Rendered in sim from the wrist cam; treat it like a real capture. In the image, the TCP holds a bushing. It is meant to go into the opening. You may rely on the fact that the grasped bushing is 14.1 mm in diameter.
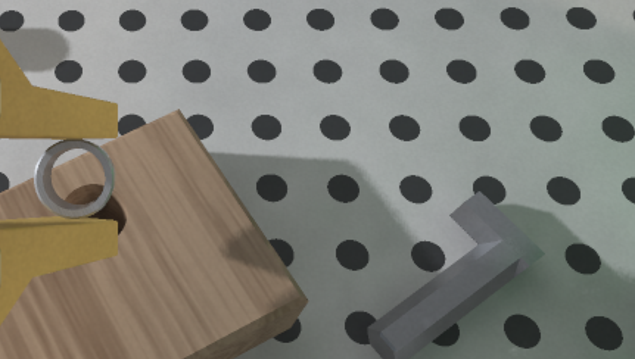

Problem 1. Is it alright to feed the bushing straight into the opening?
No. Swing the bushing's upper end 3 deg right and 28 deg farther from the camera, pivoting on its leading end. Move the bushing 2 mm right. Then guide it straight in.
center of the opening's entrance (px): (93, 214)
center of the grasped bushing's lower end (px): (79, 176)
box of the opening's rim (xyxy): [60, 184, 127, 245]
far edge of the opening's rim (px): (90, 184)
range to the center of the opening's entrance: 16.5 cm
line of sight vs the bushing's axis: 4 deg
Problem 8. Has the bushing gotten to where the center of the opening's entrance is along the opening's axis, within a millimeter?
no
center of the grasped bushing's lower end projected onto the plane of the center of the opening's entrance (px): (83, 213)
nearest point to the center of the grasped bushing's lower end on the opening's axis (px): (90, 176)
